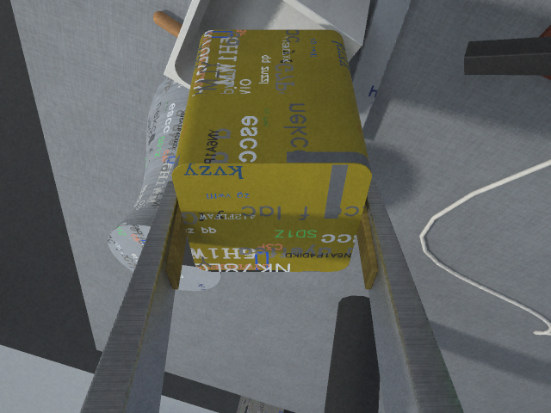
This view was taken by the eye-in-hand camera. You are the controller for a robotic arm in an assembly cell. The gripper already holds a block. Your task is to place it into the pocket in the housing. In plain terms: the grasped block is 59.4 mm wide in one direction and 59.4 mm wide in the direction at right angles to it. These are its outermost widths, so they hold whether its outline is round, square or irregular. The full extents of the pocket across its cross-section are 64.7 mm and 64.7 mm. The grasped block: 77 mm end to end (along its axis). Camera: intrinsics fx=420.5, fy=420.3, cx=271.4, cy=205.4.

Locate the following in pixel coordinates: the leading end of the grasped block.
(271, 92)
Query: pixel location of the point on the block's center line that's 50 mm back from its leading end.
(271, 169)
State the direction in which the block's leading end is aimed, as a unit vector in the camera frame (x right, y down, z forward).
[0.00, -0.77, 0.64]
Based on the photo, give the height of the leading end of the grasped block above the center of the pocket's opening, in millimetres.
12 mm
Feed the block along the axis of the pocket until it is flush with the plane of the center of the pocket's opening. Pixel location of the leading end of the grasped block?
(277, 77)
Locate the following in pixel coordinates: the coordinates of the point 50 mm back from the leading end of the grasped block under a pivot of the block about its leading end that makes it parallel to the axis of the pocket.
(243, 169)
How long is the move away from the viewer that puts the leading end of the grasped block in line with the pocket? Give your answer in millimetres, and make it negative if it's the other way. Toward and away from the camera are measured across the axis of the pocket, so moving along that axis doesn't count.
-3
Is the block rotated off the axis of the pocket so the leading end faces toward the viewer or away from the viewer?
Away
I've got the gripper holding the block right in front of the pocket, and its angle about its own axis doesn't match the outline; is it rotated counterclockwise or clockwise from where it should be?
It's rotated 29° counterclockwise from where it should be.
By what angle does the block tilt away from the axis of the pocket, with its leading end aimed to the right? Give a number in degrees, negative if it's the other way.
-12
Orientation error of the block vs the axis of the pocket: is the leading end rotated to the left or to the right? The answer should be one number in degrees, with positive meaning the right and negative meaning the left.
-12
